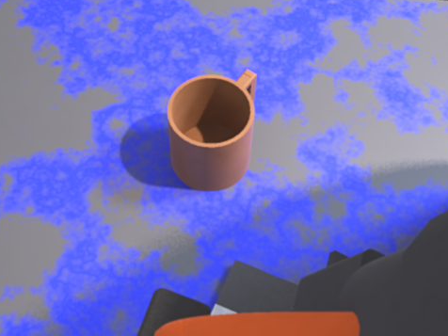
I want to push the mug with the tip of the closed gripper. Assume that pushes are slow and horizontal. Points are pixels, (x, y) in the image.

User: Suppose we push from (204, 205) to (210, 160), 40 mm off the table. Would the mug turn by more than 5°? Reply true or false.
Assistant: false
